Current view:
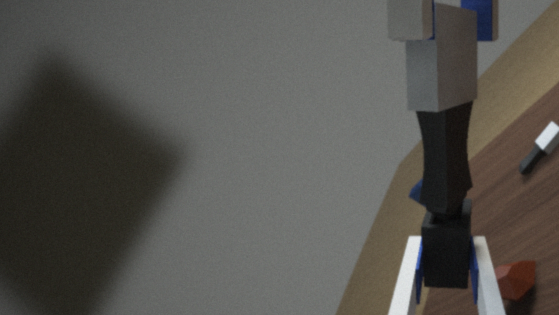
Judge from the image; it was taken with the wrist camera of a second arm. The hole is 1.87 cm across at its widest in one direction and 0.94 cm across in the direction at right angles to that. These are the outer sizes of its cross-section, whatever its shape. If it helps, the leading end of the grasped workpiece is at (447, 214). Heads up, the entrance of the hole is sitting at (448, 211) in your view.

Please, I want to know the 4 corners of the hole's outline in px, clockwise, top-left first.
(437, 200), (463, 201), (459, 224), (431, 223)
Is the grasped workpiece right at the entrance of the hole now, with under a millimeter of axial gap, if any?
yes
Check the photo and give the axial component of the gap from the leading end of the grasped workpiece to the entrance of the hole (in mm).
0.2
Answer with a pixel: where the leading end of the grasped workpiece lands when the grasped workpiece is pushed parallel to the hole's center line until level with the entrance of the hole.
(447, 215)
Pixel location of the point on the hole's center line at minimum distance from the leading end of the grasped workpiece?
(448, 211)
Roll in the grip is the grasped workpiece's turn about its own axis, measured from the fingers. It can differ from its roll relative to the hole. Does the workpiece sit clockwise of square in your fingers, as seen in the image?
No
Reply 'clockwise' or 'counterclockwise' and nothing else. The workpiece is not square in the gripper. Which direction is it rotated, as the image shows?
counterclockwise
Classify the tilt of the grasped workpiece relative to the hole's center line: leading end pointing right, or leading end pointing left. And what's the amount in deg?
0 degrees
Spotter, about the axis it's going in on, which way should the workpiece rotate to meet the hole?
Counterclockwise
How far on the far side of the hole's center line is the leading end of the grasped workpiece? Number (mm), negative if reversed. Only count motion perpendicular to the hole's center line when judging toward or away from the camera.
-2.9
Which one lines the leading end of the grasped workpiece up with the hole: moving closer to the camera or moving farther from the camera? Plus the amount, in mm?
2.9 mm farther
